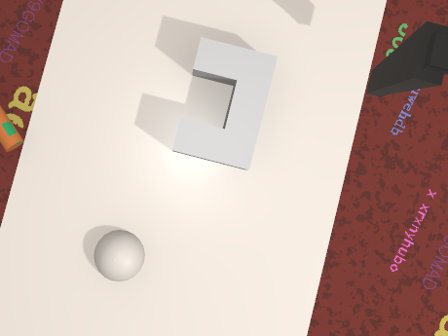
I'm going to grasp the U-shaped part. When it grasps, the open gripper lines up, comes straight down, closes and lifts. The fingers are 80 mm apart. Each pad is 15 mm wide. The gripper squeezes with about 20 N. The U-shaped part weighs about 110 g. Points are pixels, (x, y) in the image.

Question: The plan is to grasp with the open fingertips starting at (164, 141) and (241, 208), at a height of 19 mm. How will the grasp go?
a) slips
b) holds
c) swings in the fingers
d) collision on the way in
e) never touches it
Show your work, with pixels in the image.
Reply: Way in: clear.
The fingers overlap it by 12 mm from their tips.
They meet a corner or a slope.
That's too steep for friction to hold.
Answer: a
